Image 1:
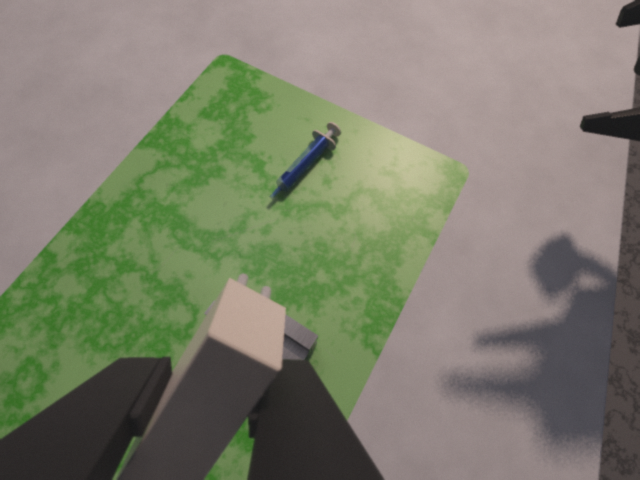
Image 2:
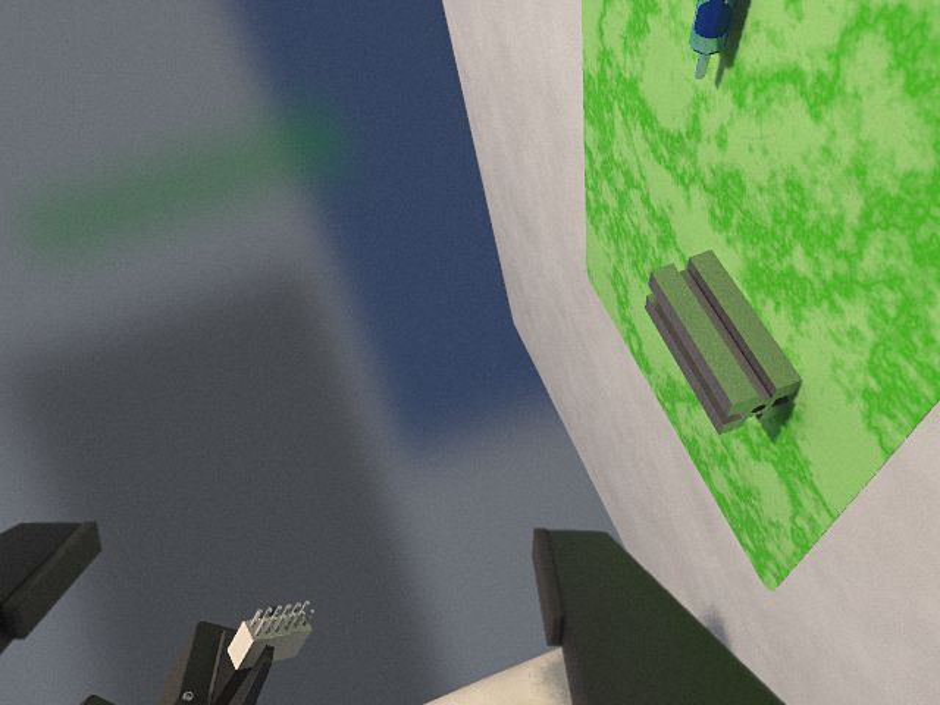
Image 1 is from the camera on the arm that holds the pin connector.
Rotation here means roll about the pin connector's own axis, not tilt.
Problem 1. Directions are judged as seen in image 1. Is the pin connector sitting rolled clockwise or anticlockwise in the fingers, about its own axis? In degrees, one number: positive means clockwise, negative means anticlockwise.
+31

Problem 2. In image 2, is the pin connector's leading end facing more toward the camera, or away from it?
toward

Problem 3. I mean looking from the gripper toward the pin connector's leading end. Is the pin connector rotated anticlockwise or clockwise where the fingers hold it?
clockwise
